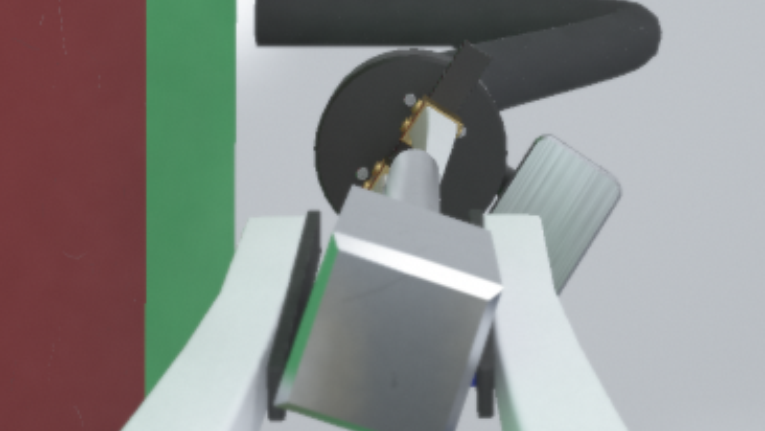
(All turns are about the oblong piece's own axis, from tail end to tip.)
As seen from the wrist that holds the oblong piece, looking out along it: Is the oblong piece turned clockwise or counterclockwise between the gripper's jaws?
Clockwise
